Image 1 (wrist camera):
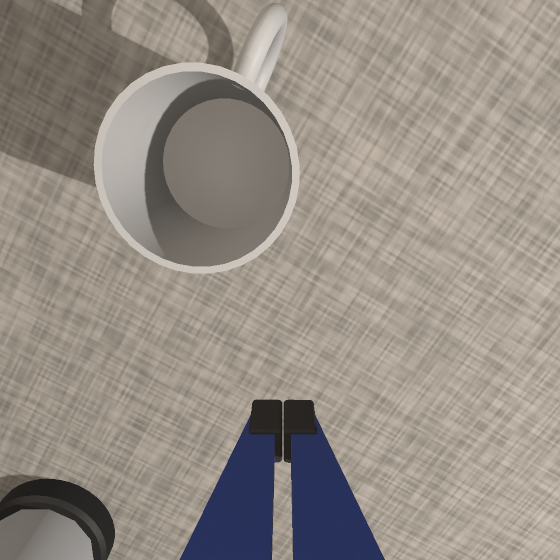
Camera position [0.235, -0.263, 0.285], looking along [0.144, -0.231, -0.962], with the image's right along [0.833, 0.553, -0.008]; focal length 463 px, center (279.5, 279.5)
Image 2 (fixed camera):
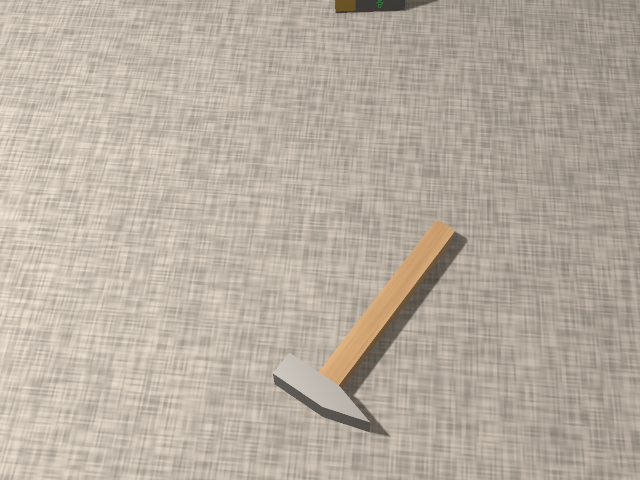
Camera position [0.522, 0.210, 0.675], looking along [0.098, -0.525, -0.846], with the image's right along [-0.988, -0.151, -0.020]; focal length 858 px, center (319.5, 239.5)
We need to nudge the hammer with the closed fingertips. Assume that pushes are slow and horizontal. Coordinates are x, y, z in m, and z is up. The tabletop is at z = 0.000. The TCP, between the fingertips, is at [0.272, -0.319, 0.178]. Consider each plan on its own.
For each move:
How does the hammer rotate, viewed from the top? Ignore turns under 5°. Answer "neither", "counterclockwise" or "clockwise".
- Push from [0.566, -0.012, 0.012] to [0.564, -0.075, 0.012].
counterclockwise
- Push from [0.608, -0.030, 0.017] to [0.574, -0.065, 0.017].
neither
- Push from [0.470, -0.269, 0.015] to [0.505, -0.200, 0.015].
neither
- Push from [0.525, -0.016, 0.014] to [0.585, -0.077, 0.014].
counterclockwise
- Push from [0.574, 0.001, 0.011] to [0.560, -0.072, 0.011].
counterclockwise
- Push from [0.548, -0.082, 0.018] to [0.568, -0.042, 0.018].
clockwise
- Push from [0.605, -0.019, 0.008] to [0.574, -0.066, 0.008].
neither
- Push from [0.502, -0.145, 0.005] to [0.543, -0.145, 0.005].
counterclockwise
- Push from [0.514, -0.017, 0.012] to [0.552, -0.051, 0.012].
neither
